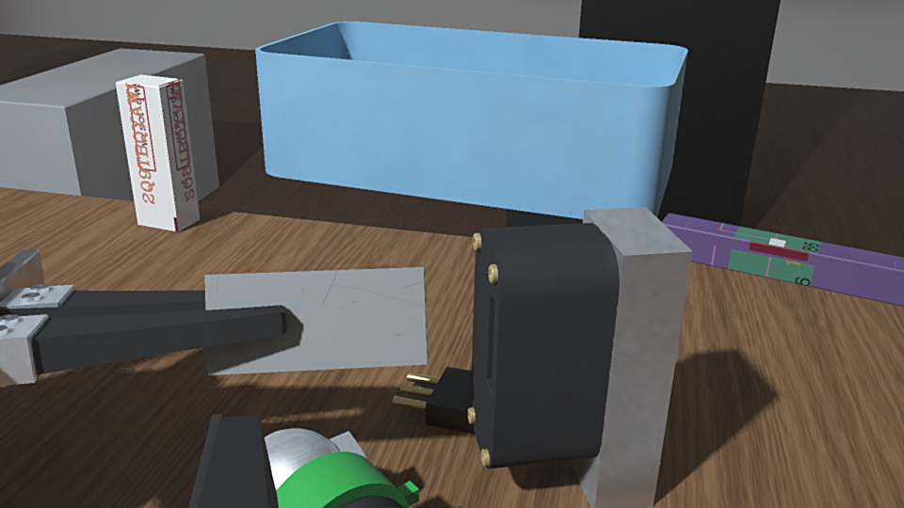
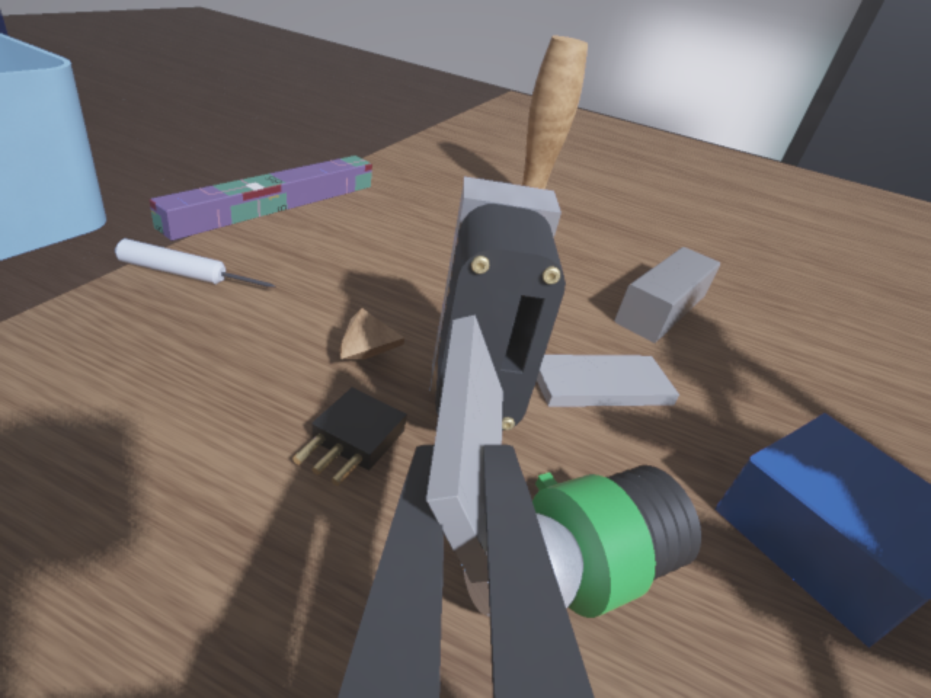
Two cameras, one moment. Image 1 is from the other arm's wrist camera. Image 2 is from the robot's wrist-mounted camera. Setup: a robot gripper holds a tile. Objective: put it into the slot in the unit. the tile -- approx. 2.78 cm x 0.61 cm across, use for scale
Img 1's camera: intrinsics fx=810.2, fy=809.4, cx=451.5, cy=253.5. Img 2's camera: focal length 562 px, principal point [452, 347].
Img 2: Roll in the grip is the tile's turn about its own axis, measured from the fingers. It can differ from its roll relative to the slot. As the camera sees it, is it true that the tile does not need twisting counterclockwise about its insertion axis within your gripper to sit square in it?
Yes
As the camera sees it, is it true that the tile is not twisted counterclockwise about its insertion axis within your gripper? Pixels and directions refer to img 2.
No
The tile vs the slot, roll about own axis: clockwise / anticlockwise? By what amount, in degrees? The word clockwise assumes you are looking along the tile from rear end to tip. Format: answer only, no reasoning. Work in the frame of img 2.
anticlockwise, 27°
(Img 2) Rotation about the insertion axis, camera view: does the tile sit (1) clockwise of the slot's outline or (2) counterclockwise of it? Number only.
2
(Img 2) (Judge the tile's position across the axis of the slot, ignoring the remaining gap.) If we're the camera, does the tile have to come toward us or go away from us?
away from us
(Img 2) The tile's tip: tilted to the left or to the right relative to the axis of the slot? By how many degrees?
right, 3°
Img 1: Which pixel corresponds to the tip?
[425, 315]
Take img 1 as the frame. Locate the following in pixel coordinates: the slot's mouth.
[489, 342]
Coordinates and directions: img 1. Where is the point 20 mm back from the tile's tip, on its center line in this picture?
[355, 318]
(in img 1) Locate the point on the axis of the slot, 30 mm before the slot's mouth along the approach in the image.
[382, 350]
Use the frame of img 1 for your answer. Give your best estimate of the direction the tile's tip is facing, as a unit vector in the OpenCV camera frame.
[0.99, -0.03, 0.11]
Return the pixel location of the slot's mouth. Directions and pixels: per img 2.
[521, 336]
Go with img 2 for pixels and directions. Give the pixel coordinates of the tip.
[478, 356]
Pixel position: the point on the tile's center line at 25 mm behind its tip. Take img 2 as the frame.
[474, 417]
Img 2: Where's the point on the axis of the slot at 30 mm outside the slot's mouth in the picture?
[530, 401]
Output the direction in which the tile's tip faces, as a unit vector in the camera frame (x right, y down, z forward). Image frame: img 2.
[0.08, -0.59, 0.80]
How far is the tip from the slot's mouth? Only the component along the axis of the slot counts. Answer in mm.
16 mm
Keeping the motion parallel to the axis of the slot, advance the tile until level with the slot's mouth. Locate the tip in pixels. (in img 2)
[478, 324]
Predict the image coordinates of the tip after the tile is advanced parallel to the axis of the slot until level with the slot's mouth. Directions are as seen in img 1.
[479, 311]
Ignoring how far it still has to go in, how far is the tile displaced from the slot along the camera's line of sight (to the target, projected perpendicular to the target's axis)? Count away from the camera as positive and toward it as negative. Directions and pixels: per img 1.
+11 mm
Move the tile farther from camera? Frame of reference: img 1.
No
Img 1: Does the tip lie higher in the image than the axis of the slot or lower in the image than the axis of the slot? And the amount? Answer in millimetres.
higher, 9 mm
